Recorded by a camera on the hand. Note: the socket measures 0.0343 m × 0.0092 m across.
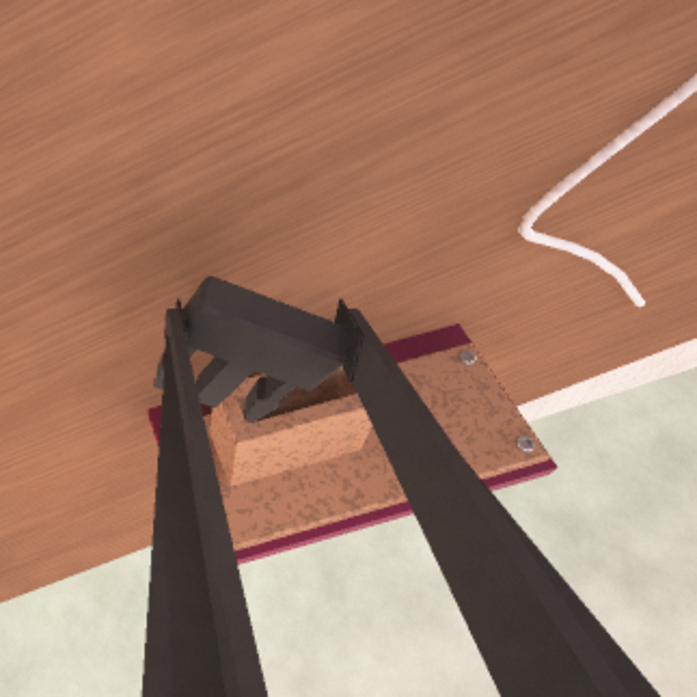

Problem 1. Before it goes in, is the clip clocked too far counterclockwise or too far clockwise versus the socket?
clockwise
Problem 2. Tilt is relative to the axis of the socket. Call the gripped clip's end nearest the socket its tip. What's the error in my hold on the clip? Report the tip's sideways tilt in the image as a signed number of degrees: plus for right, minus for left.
-21°
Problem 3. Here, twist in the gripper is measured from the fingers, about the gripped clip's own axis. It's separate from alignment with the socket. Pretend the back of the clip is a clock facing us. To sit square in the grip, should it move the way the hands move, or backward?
It should move backward, 14°.
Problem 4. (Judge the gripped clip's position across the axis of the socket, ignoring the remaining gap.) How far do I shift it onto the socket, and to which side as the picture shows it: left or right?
25 mm to the right
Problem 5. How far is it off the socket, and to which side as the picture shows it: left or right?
25 mm to the left
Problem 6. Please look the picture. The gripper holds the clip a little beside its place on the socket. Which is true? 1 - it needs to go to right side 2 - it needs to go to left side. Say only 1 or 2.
1
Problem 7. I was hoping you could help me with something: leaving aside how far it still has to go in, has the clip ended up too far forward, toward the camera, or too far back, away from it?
forward
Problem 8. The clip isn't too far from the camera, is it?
No, it isn't.
